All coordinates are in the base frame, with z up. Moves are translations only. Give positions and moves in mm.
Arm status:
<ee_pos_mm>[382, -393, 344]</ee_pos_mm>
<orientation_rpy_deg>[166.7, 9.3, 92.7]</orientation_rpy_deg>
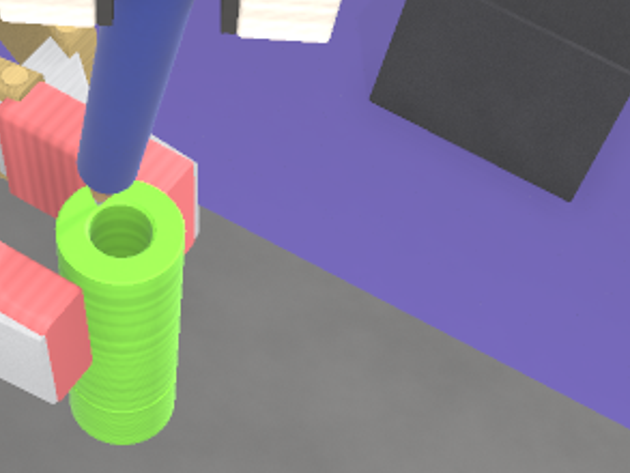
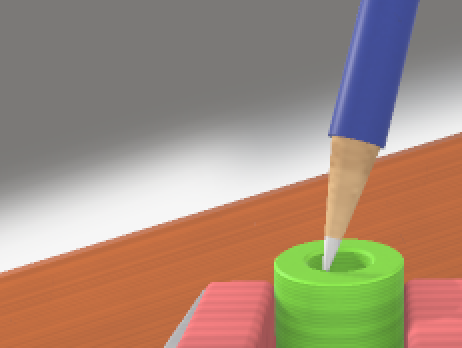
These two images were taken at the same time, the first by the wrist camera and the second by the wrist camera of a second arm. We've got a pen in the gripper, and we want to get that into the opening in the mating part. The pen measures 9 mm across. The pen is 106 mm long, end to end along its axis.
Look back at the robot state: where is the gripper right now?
[382, -393, 344]
